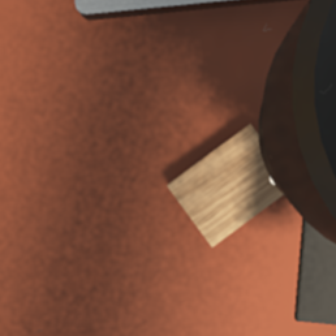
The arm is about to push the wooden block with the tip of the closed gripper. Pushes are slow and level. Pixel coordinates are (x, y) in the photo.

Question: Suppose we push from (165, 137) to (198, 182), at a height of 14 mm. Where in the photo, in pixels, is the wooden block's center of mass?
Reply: (230, 185)

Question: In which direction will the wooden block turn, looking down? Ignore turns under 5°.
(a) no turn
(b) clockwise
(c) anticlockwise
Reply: c
